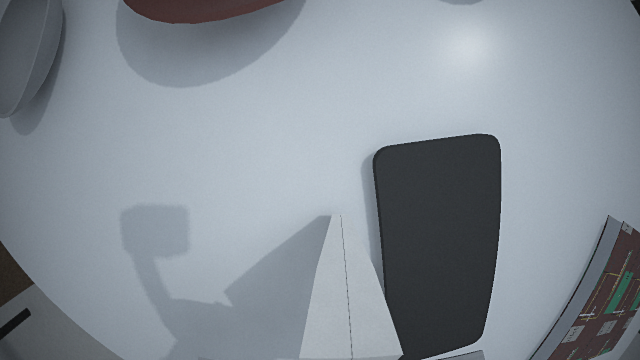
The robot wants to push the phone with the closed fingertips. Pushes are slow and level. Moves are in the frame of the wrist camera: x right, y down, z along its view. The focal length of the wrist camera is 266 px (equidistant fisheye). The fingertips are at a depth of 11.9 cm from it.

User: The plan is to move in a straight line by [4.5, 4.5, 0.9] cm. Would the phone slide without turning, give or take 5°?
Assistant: No

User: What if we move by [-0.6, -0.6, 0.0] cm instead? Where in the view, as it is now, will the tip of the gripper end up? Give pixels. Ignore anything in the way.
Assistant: [325, 210]
